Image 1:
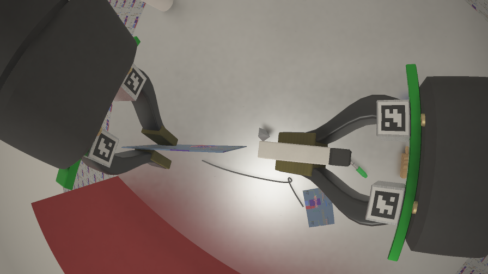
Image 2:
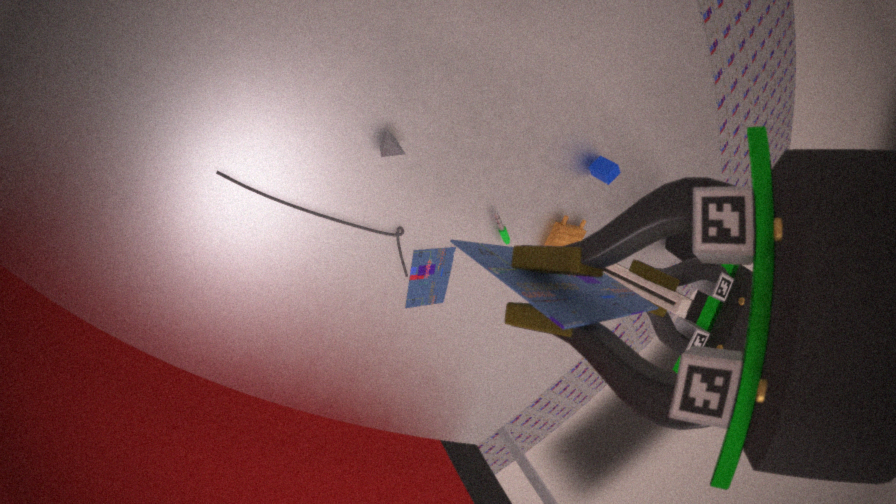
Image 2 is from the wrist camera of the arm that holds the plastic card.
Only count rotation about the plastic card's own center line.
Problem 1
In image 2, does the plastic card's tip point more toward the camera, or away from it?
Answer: Away
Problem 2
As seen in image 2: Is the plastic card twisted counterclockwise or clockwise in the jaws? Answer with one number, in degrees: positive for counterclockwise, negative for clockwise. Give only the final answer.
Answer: -25
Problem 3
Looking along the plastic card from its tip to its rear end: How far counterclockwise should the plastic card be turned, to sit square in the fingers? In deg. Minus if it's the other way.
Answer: -25
